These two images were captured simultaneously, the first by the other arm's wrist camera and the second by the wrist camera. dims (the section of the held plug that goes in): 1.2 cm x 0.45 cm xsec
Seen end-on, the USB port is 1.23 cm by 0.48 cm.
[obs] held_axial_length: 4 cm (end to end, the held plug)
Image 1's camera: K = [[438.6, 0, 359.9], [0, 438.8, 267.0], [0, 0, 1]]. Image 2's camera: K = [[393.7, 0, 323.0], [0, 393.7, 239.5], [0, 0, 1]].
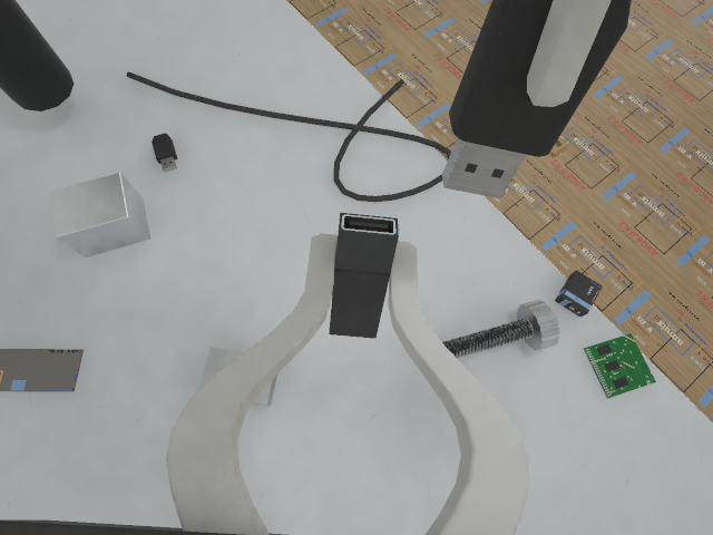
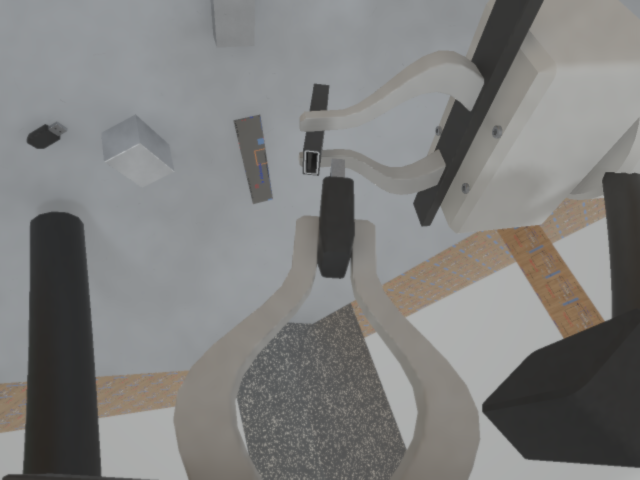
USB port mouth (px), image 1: (368, 224)
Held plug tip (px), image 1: (470, 187)
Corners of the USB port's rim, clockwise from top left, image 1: (344, 215), (393, 220), (393, 233), (343, 228)
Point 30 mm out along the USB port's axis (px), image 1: (386, 109)
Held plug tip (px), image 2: (336, 172)
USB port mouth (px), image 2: (311, 162)
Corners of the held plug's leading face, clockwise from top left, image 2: (331, 157), (345, 158), (341, 185), (328, 184)
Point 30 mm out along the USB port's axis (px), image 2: (303, 221)
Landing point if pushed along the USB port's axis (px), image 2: (340, 131)
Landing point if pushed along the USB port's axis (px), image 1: (445, 260)

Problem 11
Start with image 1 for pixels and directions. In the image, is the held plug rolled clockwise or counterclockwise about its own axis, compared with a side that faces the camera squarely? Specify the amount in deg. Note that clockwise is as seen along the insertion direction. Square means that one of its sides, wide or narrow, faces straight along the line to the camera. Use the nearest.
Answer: Counterclockwise, 23 degrees

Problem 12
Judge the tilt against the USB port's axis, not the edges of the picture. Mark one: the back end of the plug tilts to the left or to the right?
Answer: right

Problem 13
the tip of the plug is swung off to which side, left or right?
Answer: left

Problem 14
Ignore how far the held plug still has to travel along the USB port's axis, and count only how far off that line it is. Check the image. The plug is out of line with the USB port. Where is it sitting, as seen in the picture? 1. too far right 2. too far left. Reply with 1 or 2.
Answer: 1

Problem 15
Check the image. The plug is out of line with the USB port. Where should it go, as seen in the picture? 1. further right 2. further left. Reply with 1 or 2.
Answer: 2

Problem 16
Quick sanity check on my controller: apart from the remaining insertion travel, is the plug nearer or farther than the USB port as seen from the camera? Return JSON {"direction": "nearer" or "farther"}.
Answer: {"direction": "nearer"}

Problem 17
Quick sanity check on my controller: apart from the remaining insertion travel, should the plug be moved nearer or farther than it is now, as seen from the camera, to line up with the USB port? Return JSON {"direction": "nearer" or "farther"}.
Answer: {"direction": "farther"}

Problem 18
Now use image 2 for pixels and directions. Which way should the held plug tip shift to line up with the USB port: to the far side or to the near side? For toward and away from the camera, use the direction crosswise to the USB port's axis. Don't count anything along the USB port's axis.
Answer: Far side
